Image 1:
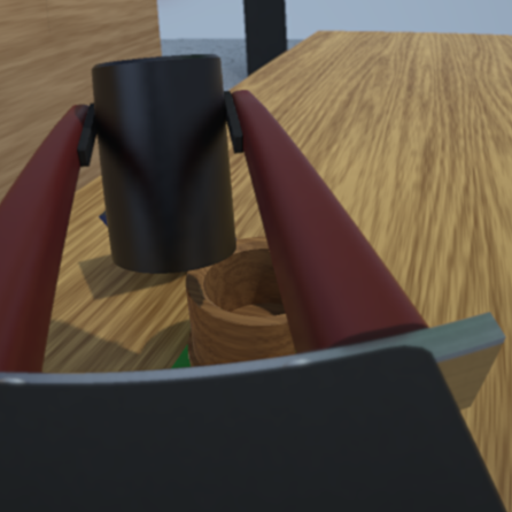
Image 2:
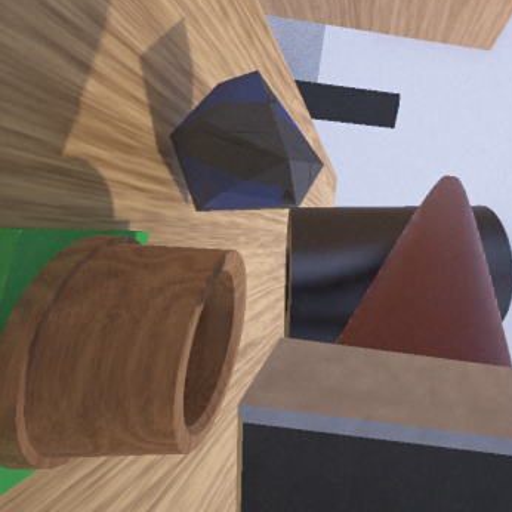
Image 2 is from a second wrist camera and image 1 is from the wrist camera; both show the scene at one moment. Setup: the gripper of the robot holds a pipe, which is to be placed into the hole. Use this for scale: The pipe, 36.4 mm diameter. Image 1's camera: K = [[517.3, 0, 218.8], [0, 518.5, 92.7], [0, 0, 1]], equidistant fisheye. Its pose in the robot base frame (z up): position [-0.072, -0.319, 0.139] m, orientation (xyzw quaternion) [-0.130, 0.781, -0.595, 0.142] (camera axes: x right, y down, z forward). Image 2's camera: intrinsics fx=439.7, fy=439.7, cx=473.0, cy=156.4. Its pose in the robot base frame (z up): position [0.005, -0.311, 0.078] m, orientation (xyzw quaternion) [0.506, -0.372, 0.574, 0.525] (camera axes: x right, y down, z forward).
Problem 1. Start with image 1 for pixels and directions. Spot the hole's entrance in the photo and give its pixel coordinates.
(263, 274)
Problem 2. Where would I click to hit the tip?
(174, 250)
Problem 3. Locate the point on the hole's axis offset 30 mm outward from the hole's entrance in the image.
(260, 193)
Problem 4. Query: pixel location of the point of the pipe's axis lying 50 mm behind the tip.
(157, 77)
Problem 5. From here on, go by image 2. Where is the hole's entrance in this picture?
(218, 343)
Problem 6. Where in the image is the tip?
(287, 280)
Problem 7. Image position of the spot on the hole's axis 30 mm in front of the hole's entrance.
(330, 344)
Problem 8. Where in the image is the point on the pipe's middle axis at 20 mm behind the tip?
(368, 274)
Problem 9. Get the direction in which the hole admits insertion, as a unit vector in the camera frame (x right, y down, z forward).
[-0.97, -0.10, -0.21]
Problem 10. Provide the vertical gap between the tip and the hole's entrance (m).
0.0190 m
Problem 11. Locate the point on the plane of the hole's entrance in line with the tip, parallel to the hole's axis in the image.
(203, 277)
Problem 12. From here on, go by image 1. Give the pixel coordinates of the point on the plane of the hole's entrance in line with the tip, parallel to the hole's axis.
(180, 302)
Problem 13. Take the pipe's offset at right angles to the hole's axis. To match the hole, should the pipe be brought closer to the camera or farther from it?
Farther
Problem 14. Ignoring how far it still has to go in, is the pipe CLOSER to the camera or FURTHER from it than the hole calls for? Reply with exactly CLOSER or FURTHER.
CLOSER
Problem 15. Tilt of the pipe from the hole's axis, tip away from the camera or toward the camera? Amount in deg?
Toward, 13 degrees
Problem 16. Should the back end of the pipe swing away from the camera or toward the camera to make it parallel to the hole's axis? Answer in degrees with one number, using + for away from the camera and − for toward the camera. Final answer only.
-13
